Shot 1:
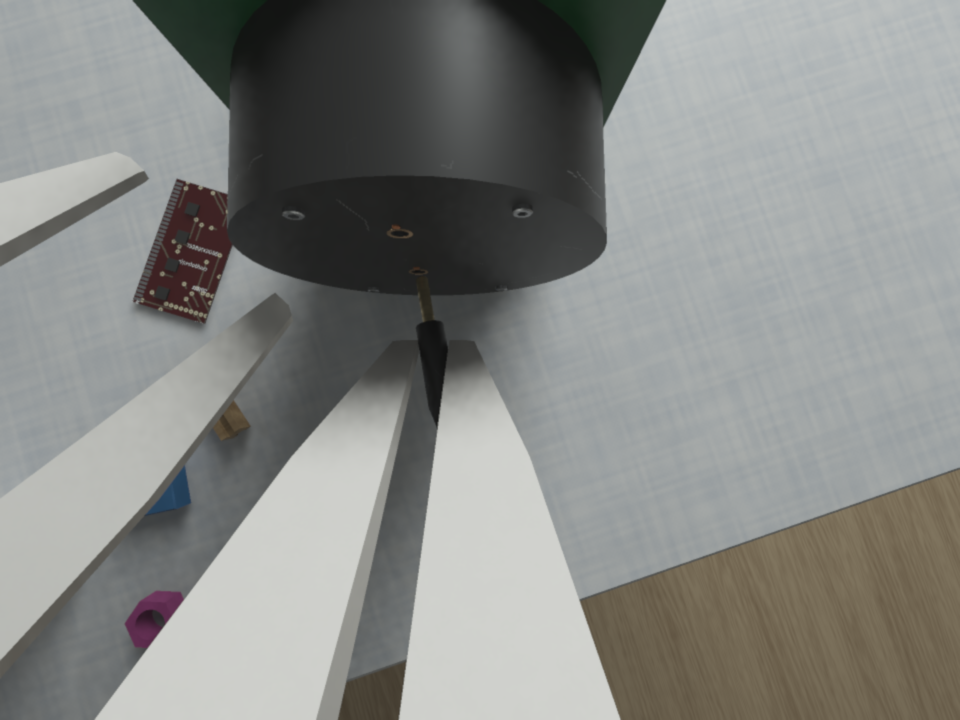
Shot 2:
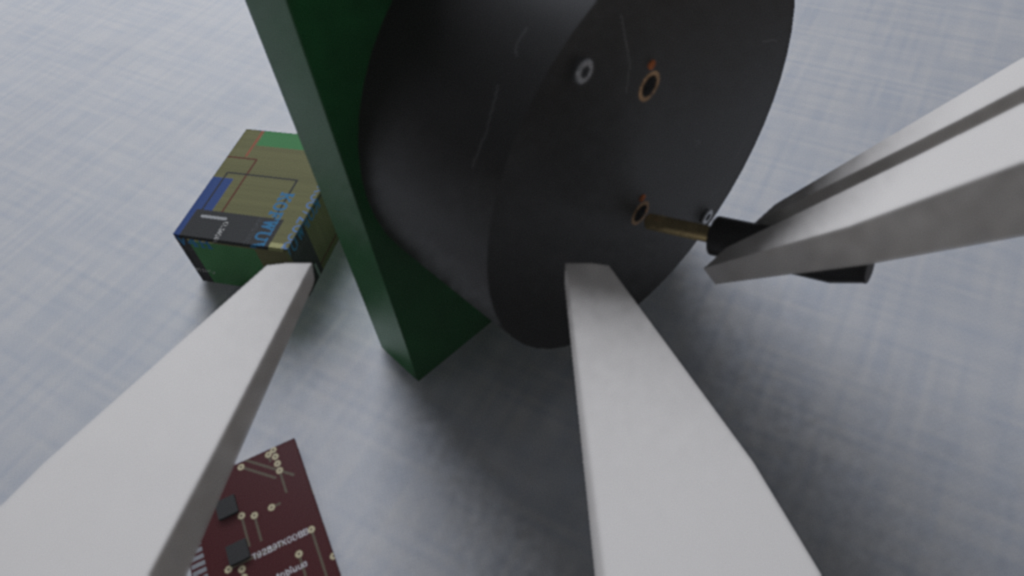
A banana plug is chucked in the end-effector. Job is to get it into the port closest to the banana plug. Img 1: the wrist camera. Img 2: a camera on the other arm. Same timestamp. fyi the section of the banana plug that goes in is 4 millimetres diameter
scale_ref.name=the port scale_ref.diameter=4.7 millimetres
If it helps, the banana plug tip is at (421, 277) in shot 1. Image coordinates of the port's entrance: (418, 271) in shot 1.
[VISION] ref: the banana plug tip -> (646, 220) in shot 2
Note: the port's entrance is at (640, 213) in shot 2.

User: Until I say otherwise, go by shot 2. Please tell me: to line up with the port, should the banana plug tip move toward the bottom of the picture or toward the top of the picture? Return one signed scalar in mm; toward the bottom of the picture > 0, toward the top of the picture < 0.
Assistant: -0.8
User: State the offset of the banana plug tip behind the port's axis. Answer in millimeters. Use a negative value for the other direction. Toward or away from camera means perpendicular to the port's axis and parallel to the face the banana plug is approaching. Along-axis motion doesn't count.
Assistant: 2.1
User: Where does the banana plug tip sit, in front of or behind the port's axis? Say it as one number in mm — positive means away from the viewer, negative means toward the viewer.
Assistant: 2.1
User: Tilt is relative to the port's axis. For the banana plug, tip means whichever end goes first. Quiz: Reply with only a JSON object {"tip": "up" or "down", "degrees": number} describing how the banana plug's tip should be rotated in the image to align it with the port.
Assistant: {"tip": "up", "degrees": 17}
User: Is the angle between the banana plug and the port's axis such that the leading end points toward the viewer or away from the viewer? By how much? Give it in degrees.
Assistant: Away, 5 deg
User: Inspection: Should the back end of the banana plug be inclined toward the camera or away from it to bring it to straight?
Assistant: The back end should be inclined 5° away from the camera.
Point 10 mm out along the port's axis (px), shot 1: (418, 301)
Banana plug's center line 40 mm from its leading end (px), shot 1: (440, 390)
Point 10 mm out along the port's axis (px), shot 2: (673, 233)
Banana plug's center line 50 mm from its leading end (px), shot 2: (861, 267)
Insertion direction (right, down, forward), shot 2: [-0.69, -0.53, 0.49]
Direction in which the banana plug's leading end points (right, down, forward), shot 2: [-0.77, -0.25, 0.59]
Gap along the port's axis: 1.6 mm
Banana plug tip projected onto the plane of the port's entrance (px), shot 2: (641, 217)
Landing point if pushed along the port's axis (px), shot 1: (421, 273)
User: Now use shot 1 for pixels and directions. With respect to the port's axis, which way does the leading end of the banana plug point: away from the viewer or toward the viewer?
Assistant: Away
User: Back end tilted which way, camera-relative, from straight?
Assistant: Toward the camera.
